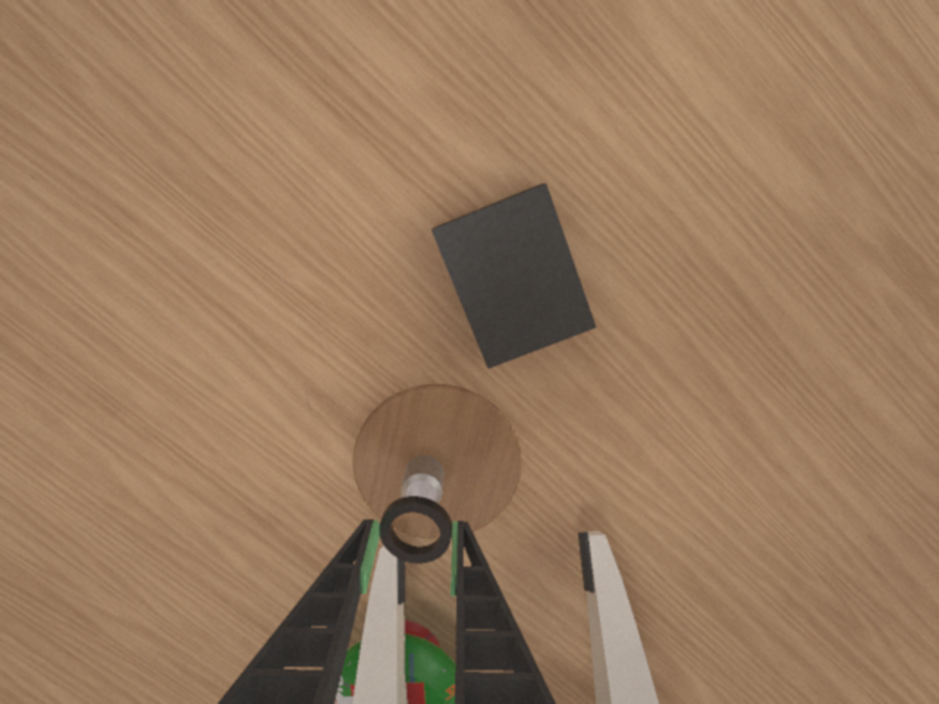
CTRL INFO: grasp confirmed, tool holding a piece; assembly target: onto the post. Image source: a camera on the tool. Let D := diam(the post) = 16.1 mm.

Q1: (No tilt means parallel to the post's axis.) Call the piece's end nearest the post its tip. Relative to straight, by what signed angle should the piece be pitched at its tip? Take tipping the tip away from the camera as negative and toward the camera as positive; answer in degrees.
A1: -6°
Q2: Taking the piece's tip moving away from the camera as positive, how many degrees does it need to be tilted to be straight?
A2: 6°
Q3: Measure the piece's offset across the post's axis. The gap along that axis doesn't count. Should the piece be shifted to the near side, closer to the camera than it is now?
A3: No
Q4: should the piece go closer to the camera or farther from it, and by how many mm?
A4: farther from the camera, 3 mm
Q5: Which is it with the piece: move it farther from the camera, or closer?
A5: Move it farther from the camera, 3 mm.
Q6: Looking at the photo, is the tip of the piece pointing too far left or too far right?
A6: It's pointing too far right.
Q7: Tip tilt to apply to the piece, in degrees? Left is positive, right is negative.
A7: +5°
